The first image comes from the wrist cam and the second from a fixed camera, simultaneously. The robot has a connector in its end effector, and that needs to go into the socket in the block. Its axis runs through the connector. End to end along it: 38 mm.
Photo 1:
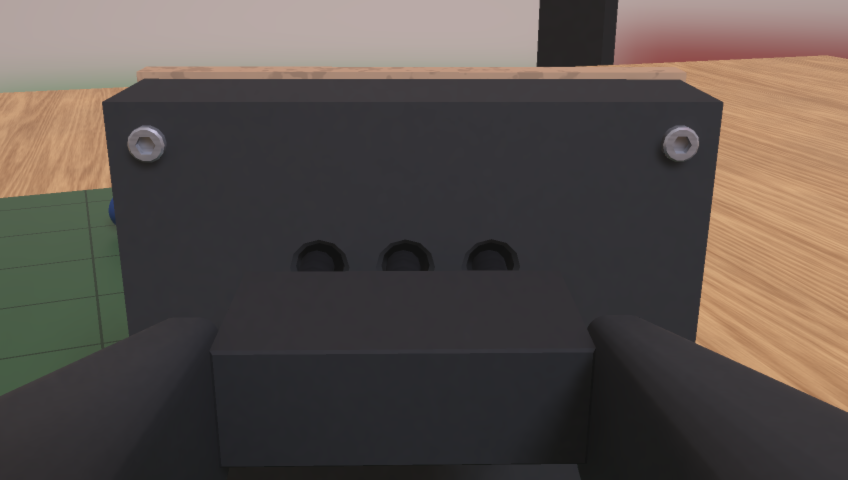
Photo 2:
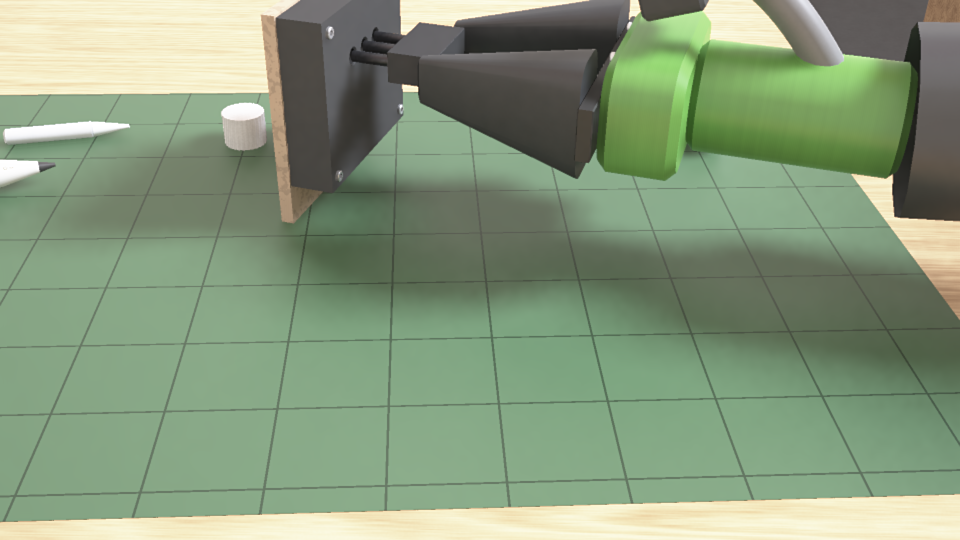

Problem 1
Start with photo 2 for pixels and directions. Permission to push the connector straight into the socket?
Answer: Yes. It's lined up and straight, so guide it straight in.
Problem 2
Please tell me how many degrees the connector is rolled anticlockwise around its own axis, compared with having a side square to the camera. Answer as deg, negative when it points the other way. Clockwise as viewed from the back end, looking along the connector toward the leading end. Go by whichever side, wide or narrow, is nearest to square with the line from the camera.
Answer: 23
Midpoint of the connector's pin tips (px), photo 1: (403, 266)
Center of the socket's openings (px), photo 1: (405, 267)
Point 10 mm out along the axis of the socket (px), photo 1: (405, 295)
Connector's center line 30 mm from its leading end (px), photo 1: (403, 369)
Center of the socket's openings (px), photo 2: (364, 46)
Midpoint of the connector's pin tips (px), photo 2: (364, 45)
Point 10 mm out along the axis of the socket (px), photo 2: (386, 49)
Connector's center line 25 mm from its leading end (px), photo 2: (420, 53)
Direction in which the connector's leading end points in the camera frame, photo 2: [-0.95, -0.18, 0.24]
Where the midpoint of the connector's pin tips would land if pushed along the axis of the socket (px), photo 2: (364, 45)
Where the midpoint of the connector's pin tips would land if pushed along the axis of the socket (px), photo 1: (403, 265)
